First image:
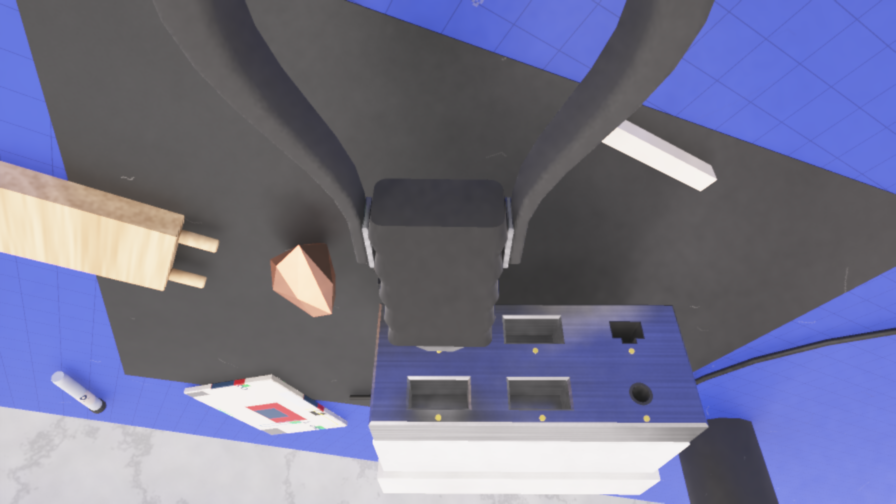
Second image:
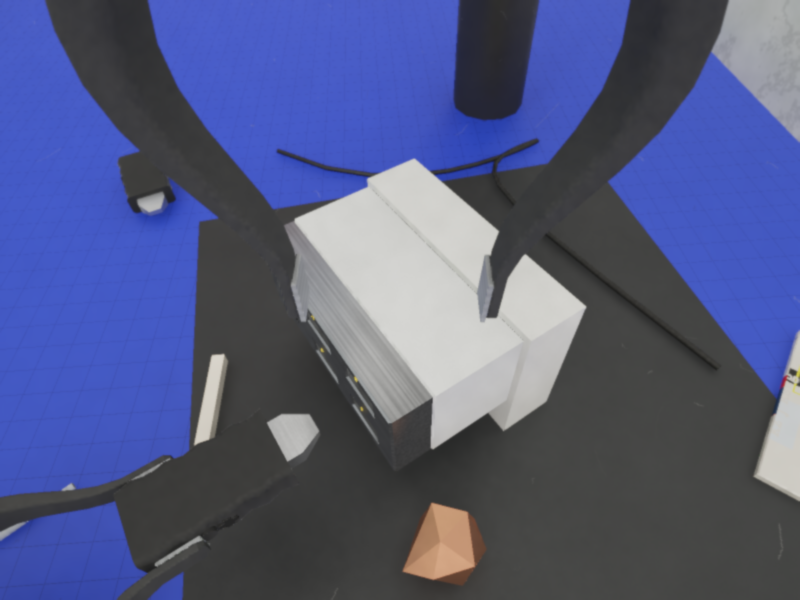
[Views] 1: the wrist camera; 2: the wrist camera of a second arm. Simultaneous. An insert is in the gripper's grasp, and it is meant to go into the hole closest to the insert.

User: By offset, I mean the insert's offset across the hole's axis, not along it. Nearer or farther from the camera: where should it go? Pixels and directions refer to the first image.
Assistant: nearer

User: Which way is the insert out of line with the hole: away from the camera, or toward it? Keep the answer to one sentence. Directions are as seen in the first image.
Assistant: It is out of line away from the camera.

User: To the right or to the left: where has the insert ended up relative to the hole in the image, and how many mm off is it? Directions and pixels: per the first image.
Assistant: To the right, 1 mm

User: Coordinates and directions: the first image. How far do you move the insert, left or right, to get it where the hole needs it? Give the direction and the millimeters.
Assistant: 1 mm left
